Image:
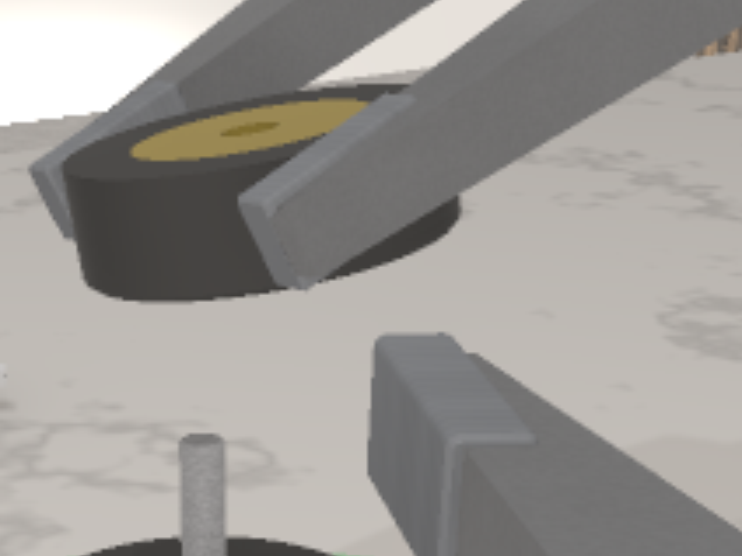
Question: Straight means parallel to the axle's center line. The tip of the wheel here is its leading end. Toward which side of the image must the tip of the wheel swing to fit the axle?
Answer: Left
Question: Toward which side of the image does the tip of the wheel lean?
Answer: Right
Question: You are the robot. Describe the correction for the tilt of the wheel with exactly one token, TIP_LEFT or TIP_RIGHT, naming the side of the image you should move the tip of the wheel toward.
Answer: TIP_LEFT
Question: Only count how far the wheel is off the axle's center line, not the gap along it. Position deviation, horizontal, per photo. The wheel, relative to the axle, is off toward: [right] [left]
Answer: Right
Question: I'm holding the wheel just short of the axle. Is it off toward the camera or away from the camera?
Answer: It's off away from the camera.
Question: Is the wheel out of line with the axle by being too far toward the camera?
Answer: No
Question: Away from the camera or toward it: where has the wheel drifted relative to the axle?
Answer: Away from it
